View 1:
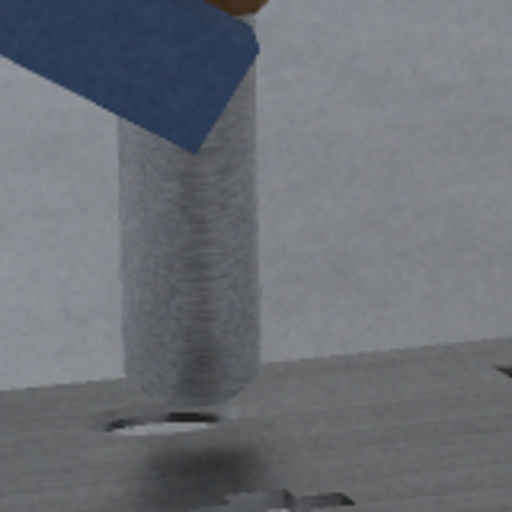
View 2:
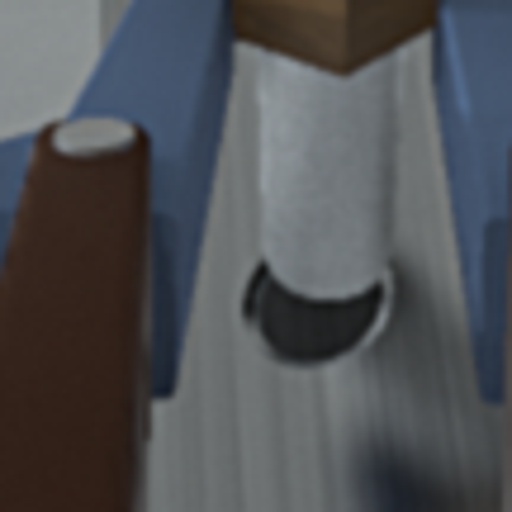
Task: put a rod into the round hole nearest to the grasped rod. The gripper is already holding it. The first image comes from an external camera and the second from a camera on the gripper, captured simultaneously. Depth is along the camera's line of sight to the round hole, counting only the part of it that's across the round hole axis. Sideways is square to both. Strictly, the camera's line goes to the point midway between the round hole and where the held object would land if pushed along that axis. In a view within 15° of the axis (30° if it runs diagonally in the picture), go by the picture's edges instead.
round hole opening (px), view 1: (162, 417)
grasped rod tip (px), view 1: (192, 386)
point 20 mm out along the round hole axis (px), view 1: (146, 203)
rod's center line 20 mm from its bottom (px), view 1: (188, 183)
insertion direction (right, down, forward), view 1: [0.07, 1.00, 0.04]
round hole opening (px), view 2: (316, 296)
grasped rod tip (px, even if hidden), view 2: (328, 252)
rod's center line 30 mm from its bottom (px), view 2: (331, 56)
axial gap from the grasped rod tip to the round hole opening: 3.0 mm
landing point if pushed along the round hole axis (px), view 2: (335, 268)
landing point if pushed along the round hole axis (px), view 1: (195, 418)
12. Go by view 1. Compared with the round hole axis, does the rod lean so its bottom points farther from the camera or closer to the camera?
farther
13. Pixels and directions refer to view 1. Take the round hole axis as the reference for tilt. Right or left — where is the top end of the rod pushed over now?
It is pushed over to the right.
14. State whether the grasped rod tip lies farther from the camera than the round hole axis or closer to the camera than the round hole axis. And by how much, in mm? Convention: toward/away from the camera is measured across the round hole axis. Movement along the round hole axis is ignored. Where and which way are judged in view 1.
closer, 1.6 mm
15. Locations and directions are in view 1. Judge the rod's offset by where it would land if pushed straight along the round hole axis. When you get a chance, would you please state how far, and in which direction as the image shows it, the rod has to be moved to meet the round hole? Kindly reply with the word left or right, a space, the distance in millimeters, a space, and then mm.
left 3.0 mm
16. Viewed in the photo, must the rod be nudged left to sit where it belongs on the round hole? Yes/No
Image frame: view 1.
Yes
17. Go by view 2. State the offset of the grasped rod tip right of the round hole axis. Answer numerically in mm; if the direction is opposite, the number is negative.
2.7
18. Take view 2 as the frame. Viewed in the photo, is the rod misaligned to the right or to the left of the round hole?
Right
